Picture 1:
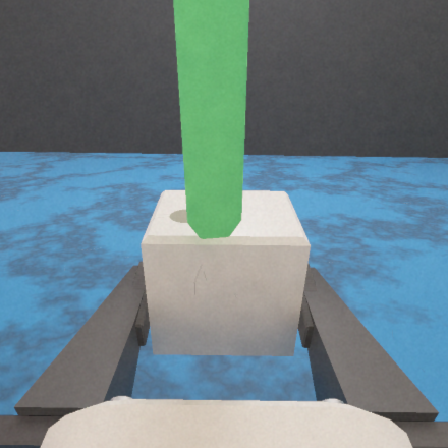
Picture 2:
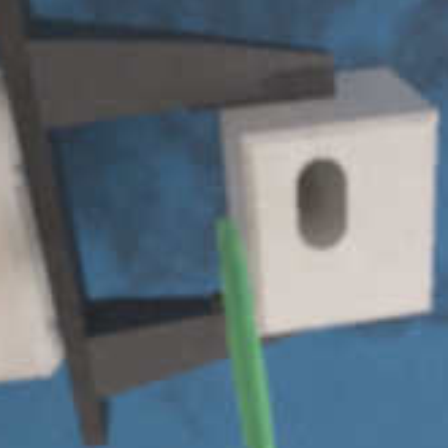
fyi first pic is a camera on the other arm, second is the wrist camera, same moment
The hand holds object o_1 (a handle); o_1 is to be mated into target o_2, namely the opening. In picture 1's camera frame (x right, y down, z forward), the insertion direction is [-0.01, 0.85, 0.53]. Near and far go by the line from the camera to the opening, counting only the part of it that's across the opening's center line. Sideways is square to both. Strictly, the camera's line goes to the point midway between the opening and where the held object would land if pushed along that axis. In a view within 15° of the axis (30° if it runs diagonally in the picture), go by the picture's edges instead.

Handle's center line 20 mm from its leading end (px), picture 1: (213, 150)

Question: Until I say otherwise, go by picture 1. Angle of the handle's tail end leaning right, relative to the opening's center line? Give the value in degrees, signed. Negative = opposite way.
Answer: -1
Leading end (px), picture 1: (214, 235)
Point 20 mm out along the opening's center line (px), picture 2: (344, 240)
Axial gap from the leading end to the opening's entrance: 3.0 mm
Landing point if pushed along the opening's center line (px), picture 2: (228, 235)

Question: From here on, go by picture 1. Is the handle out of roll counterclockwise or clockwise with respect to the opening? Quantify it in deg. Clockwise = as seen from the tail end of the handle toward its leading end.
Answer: Counterclockwise, 9°

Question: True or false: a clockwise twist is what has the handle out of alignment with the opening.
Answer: False

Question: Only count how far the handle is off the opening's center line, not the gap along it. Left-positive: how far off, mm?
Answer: -3.0 mm

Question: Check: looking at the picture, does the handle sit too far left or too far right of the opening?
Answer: Too far right
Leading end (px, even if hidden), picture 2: (230, 241)

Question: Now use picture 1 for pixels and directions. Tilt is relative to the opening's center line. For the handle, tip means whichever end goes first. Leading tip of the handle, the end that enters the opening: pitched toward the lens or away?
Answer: Away

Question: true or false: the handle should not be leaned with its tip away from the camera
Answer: true
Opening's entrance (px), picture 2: (322, 205)
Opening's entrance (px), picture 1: (203, 215)

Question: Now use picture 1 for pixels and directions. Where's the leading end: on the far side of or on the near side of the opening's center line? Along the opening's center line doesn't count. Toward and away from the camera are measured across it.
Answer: Near side

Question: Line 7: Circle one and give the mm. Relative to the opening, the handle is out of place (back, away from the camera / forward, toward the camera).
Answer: Forward, toward the camera, 19.7 mm
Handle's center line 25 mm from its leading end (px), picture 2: (237, 290)
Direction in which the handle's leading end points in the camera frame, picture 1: [0.01, 0.80, 0.60]
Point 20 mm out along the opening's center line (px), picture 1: (201, 142)
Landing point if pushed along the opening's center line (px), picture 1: (214, 247)
